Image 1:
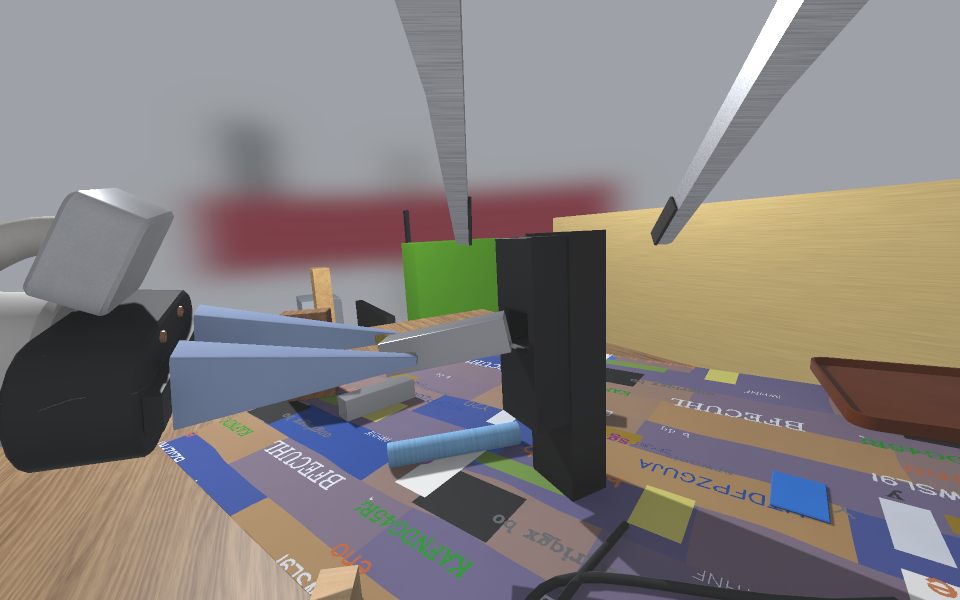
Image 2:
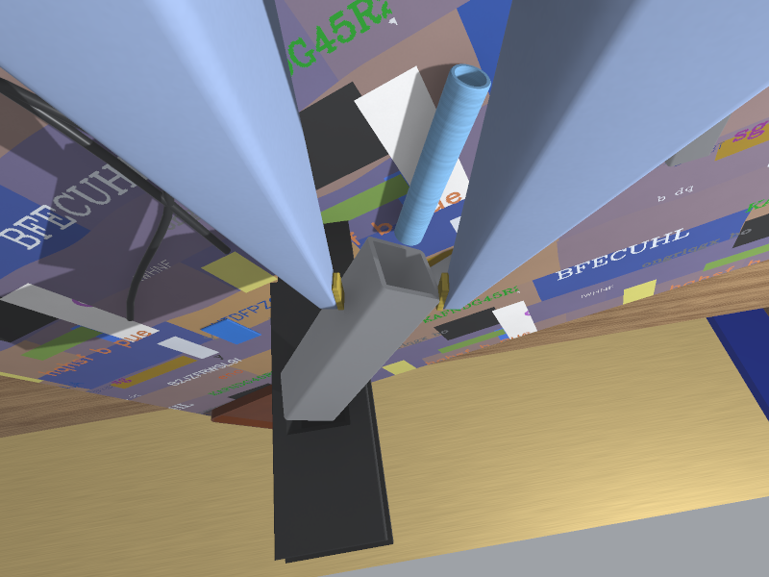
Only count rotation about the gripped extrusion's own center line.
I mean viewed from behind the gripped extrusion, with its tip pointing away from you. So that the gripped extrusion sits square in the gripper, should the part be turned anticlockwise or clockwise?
Clockwise
